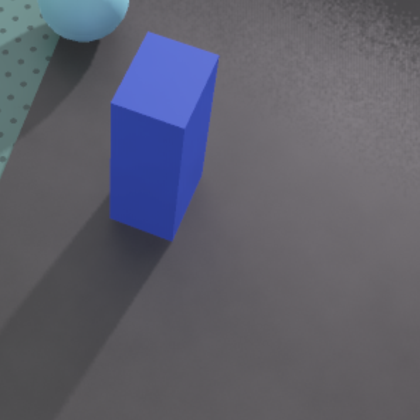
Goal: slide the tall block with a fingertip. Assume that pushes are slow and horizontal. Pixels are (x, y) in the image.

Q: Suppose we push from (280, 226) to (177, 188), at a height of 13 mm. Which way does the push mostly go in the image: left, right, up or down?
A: left

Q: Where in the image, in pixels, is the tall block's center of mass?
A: (160, 142)

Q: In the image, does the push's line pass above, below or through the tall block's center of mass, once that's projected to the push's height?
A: Through it

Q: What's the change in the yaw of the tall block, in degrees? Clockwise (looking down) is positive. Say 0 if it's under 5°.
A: 0
